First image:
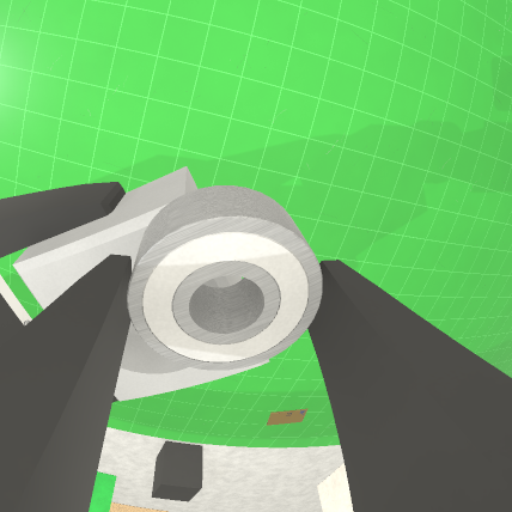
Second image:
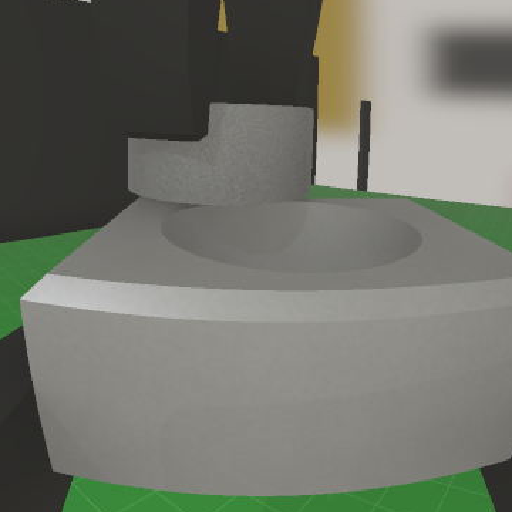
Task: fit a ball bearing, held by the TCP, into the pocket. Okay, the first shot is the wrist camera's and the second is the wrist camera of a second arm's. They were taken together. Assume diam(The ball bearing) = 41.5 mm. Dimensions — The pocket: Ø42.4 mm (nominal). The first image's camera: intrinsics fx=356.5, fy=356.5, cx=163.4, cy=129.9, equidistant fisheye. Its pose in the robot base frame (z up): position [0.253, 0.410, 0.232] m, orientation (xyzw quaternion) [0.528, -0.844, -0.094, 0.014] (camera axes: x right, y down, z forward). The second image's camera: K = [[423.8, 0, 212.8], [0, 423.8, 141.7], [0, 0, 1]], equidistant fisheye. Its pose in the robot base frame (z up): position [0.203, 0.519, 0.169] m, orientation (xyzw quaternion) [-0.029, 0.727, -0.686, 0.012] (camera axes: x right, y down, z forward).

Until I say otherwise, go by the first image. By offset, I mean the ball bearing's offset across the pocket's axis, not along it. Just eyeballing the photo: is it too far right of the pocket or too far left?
It's too far right.

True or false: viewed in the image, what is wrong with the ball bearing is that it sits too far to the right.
True

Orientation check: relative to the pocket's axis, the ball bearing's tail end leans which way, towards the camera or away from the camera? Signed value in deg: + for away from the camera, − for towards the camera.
0

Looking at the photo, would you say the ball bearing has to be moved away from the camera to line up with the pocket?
Yes

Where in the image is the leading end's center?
[220, 262]

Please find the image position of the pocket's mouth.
[145, 327]

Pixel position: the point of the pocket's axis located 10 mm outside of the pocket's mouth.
[141, 351]

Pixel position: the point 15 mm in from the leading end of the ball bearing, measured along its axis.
[225, 297]

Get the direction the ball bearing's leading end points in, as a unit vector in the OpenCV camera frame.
[0.07, -0.17, 0.98]

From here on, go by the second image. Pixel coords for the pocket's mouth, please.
[291, 226]

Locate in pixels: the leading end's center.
[219, 187]

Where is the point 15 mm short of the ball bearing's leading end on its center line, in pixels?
[220, 121]

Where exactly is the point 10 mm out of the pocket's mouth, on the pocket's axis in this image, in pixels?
[295, 165]

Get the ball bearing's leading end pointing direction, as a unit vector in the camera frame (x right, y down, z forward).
[-0.02, 1.00, 0.05]

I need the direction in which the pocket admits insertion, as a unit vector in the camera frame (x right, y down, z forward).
[-0.02, 1.00, 0.06]

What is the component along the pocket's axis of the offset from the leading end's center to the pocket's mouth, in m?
0.0013 m

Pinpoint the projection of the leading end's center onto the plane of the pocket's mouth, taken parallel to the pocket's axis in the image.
[219, 192]

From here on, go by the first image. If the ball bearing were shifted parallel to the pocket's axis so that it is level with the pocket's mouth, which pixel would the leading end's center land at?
[220, 259]
